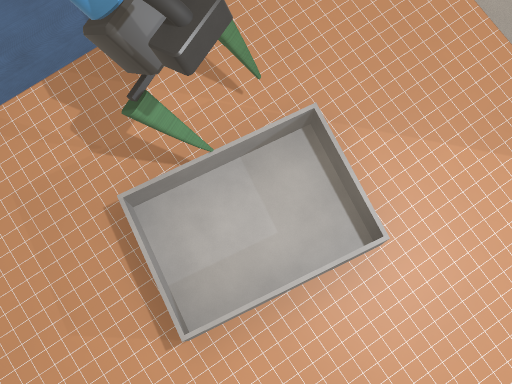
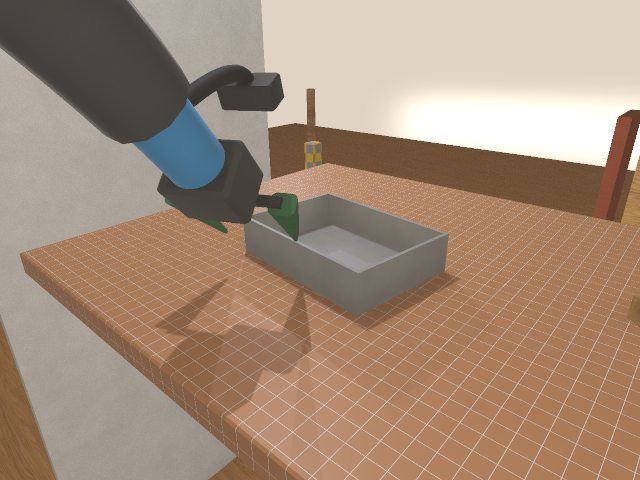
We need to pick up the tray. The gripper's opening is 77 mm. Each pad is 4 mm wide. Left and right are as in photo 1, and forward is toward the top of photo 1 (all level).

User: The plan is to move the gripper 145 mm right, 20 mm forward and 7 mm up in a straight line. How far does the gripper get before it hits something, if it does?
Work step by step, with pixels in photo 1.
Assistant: Path of the gripper's tip: (236, 113) to (400, 89)
Height above the table: 48 mm to 55 mm
Nothing is in the way.
Answer: All the way
